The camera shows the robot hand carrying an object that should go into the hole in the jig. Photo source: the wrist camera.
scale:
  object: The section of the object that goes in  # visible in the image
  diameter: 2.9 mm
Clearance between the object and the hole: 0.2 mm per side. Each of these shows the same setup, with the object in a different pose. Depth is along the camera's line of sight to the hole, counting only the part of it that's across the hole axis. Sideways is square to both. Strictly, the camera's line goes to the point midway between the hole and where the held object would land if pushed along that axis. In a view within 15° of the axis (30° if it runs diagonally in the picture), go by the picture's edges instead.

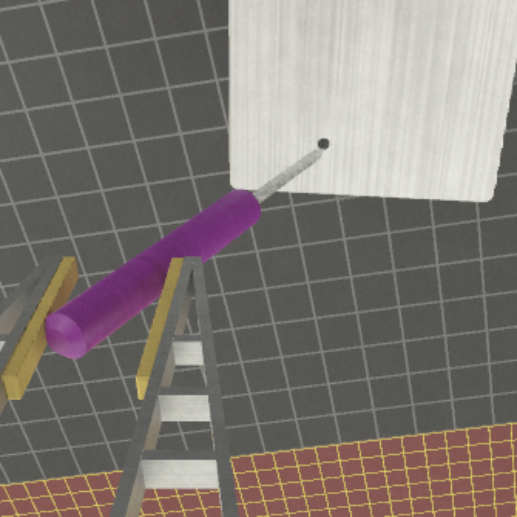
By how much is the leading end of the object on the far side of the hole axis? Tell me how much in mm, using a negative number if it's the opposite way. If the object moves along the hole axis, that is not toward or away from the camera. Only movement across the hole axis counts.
-3.0

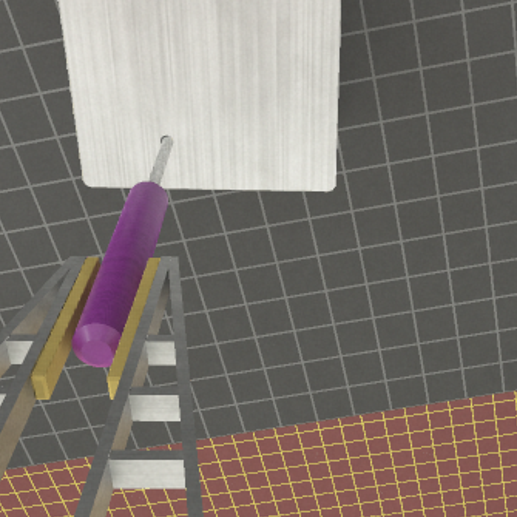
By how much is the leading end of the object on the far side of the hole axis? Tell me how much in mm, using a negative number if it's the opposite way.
-9.0

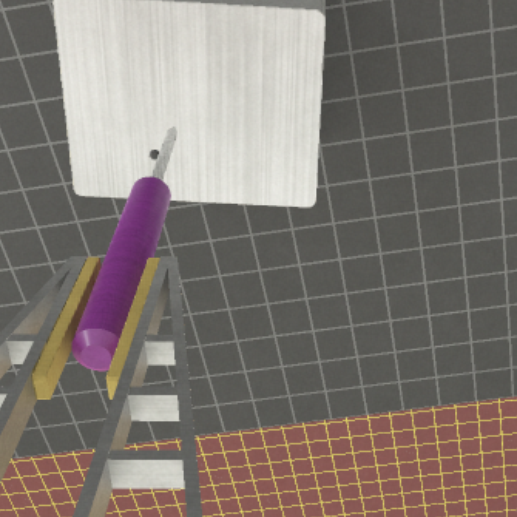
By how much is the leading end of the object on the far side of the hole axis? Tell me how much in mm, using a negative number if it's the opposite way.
-21.8

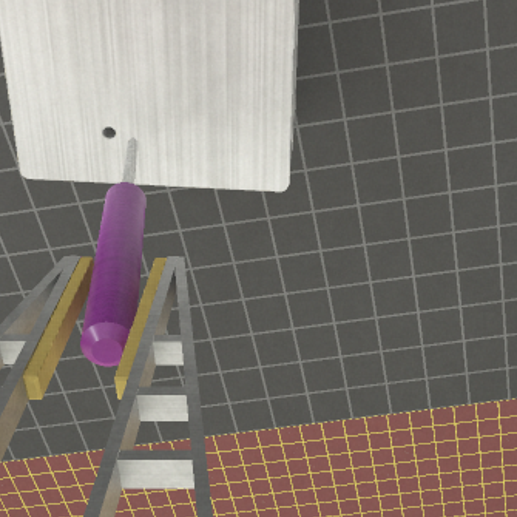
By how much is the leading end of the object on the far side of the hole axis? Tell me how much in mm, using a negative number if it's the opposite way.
-4.1

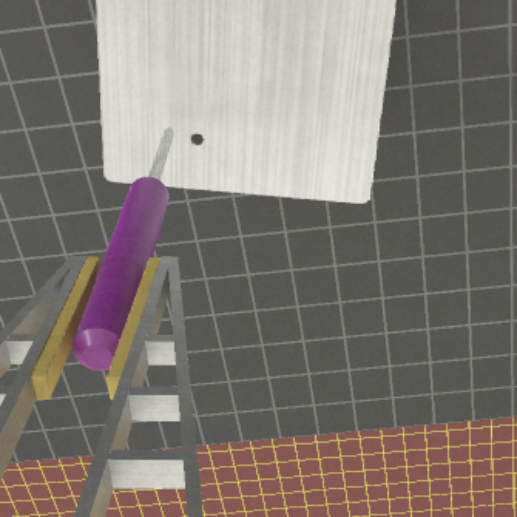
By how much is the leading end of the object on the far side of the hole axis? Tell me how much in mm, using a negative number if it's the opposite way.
-1.8
